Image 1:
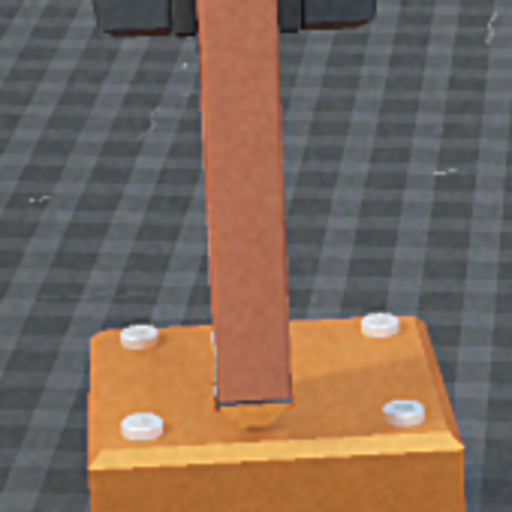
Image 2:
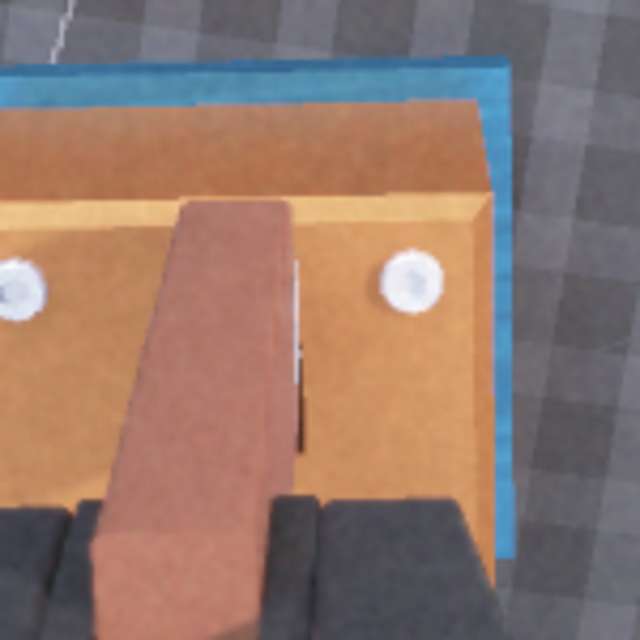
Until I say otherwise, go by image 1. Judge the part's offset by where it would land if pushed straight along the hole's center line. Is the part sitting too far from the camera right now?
No

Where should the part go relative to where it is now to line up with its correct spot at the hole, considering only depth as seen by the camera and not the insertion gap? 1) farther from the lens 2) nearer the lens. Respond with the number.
1
